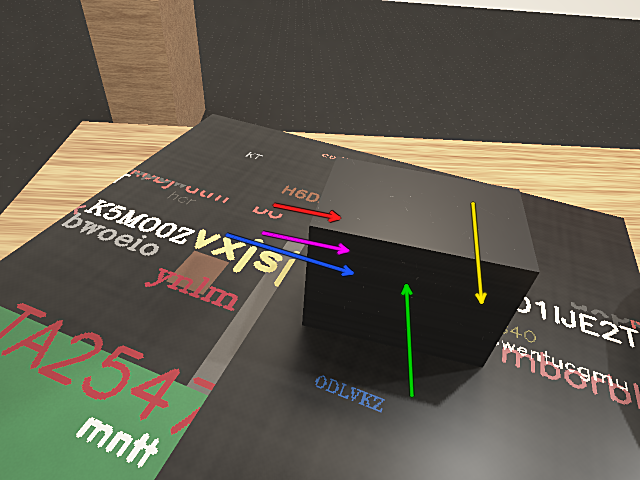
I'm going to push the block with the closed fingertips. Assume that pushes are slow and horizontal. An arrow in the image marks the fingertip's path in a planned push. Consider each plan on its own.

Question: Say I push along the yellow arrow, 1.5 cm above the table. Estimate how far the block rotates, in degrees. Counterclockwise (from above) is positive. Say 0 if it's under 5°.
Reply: -54

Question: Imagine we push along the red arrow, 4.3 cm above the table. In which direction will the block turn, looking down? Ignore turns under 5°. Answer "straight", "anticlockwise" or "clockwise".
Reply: straight
